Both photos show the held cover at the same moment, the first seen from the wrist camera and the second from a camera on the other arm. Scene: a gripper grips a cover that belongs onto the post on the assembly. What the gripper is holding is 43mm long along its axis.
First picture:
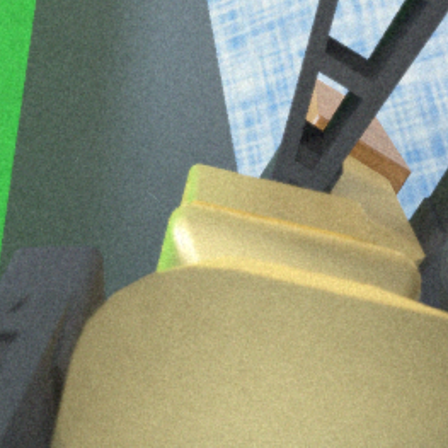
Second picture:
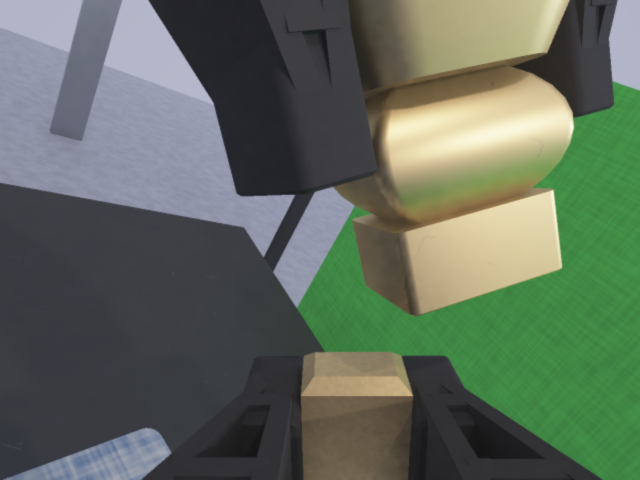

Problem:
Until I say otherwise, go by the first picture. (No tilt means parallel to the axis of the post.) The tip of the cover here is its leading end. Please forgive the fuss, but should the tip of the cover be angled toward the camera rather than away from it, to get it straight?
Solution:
No
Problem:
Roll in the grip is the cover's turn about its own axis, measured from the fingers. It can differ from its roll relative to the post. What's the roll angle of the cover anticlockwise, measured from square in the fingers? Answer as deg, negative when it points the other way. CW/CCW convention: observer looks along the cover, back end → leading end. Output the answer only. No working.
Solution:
-15
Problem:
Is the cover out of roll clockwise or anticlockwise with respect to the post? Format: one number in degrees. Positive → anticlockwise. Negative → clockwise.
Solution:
17
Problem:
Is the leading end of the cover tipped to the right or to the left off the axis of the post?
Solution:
left
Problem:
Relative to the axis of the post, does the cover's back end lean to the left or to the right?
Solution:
right
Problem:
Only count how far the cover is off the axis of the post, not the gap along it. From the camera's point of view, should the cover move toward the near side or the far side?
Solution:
Toward the far side.
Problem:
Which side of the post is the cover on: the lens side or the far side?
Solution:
the lens side
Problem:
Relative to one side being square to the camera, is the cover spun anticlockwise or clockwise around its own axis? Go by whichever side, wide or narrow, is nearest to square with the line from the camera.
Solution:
clockwise
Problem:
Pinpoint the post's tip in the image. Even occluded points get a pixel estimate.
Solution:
x=360, y=258
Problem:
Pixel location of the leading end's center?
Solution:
x=261, y=240
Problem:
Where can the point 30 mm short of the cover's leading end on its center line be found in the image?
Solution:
x=278, y=390
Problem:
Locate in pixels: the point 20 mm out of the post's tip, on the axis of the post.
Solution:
x=371, y=309
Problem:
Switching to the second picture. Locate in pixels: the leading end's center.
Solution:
x=456, y=277
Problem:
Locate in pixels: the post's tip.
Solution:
x=354, y=363
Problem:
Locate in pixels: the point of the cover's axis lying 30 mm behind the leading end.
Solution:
x=423, y=75
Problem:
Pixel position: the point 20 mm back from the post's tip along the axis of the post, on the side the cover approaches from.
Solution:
x=356, y=244
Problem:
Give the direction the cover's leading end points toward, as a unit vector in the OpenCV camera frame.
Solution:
[0.22, 0.96, 0.20]
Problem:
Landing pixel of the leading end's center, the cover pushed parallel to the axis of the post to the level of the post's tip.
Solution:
x=449, y=356
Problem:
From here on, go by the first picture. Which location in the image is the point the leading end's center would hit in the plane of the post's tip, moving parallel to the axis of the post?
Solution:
x=267, y=213
